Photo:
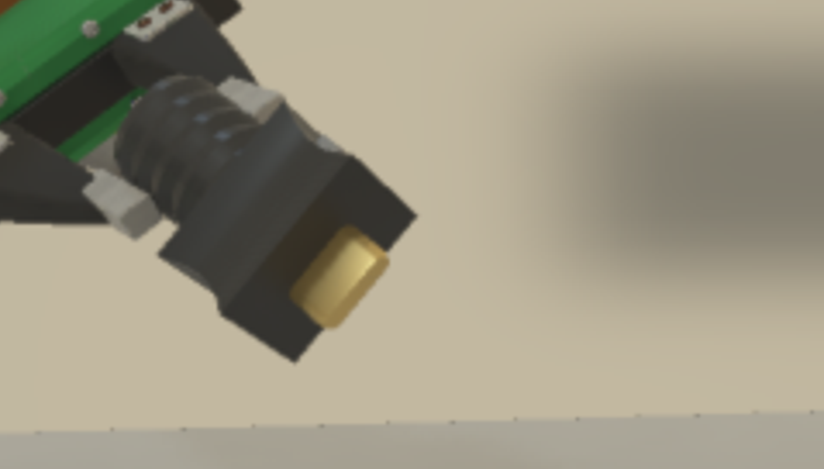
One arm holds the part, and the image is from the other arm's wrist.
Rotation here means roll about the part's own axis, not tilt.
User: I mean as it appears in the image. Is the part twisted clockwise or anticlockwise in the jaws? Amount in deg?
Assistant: 19 deg anticlockwise
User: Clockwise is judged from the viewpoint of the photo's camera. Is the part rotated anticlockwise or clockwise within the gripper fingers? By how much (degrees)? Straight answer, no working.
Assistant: 19 deg anticlockwise
